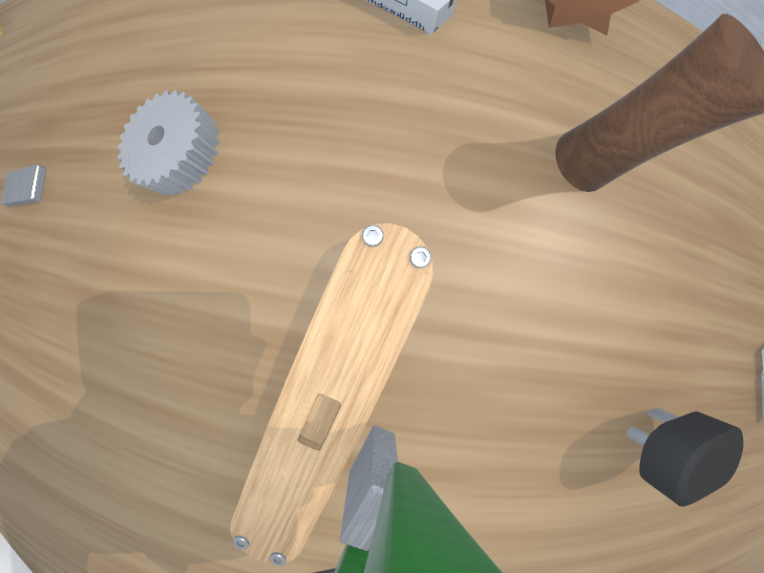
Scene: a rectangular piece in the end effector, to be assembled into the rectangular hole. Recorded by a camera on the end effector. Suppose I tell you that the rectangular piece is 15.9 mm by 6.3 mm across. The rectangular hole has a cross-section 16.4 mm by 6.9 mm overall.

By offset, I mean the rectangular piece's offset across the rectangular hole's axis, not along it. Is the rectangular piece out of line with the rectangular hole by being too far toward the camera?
No
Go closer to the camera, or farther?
Closer.
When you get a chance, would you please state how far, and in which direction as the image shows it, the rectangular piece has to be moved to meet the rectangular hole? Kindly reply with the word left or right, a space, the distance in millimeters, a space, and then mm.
left 15 mm
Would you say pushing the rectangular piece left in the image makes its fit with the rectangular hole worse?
No
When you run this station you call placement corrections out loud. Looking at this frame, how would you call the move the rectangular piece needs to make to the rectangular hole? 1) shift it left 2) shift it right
1
